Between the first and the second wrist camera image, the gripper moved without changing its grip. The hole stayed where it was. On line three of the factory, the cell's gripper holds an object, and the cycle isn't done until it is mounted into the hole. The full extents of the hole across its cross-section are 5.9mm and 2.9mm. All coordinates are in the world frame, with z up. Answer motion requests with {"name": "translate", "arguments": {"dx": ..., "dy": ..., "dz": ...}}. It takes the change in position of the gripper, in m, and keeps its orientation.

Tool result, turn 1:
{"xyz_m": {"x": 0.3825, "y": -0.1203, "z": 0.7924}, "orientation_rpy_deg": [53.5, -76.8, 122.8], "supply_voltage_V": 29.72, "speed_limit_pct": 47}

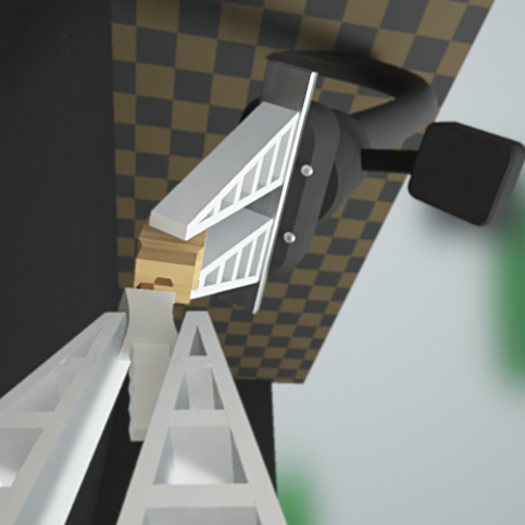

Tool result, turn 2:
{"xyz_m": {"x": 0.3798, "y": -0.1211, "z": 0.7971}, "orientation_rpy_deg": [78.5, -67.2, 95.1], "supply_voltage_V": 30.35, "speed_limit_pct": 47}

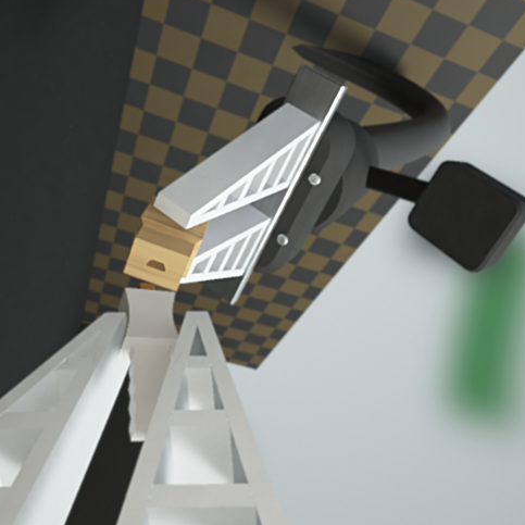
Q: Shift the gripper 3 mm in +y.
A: {"name": "translate", "arguments": {"dx": 0.0000, "dy": 0.0030, "dz": 0.0000}}
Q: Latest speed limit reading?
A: 47%
